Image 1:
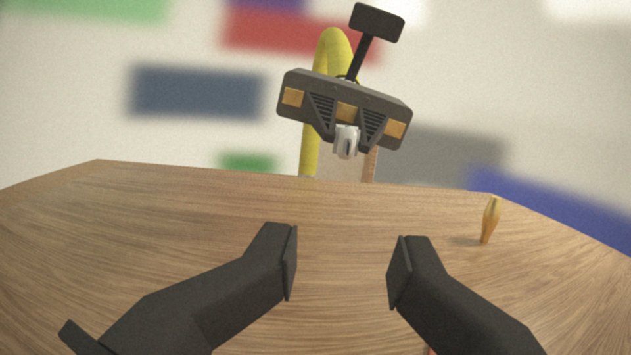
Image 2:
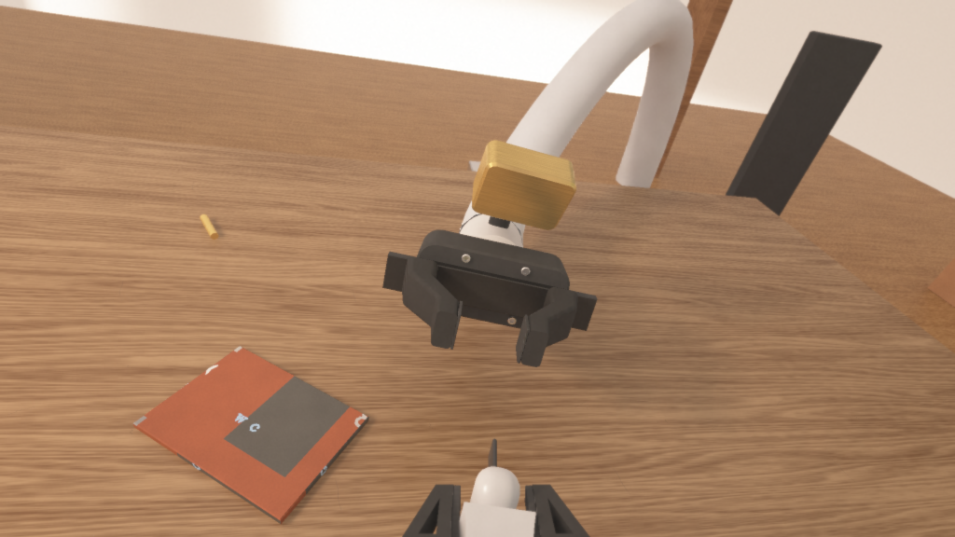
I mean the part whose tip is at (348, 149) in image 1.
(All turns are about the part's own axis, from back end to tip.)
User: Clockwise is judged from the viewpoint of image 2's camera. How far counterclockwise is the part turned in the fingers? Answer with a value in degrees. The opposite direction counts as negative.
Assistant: -10
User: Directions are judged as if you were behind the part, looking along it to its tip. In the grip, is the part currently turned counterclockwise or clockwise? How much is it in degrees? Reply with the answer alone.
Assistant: 10° clockwise
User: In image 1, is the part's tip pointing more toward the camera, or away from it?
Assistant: Toward
